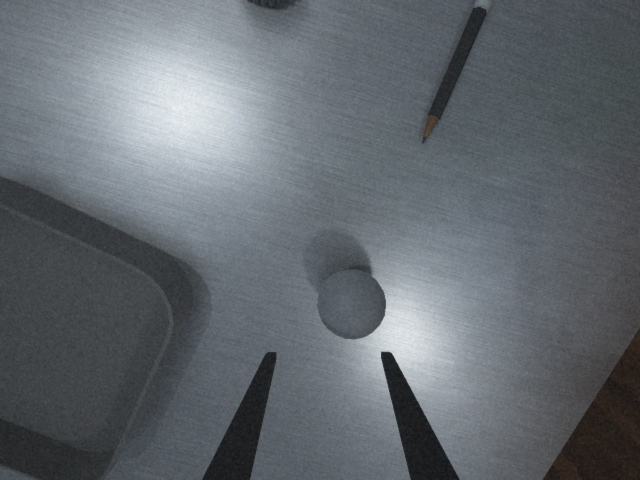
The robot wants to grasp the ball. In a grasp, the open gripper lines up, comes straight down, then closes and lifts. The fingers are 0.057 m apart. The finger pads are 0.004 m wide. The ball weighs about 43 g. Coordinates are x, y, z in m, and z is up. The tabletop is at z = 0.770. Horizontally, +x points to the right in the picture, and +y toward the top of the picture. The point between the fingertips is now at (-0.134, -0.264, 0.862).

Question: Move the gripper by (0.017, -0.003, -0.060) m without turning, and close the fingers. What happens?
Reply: It's held firmly, and lifts cleanly.

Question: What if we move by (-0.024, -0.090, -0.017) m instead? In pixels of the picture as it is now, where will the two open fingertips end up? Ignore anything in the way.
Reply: (250, 452) and (334, 452)

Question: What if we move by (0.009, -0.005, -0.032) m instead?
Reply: (298, 331) and (386, 330)
